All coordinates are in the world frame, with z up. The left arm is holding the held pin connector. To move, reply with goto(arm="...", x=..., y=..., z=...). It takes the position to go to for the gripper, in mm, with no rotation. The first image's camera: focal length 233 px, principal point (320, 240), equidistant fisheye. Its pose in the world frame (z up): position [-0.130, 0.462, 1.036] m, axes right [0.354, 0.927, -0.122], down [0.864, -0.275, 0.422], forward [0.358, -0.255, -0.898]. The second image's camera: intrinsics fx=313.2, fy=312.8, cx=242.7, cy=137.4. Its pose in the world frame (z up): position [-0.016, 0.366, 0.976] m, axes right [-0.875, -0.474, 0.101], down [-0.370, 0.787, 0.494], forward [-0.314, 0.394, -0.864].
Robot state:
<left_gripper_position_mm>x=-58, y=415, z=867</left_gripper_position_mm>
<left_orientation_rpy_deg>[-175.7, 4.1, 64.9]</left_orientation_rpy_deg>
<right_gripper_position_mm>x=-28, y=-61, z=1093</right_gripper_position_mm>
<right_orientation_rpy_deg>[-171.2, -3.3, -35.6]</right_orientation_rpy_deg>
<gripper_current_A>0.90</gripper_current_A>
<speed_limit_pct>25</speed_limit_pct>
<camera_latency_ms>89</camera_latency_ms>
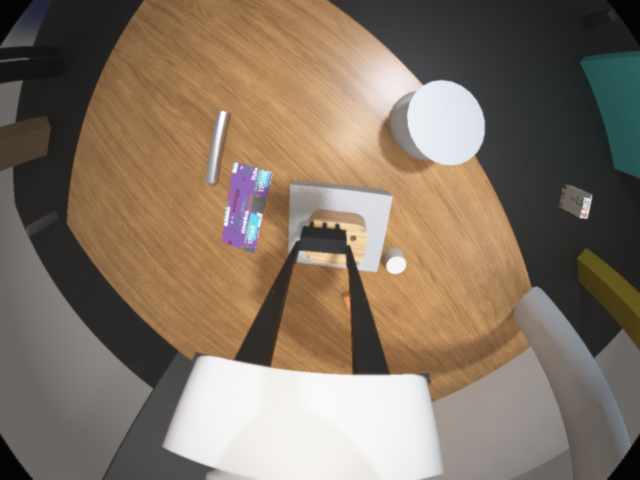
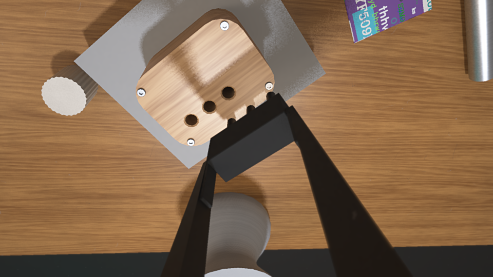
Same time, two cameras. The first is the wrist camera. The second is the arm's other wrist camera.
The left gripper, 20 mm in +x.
goto(arm="left", x=-38, y=415, z=867)
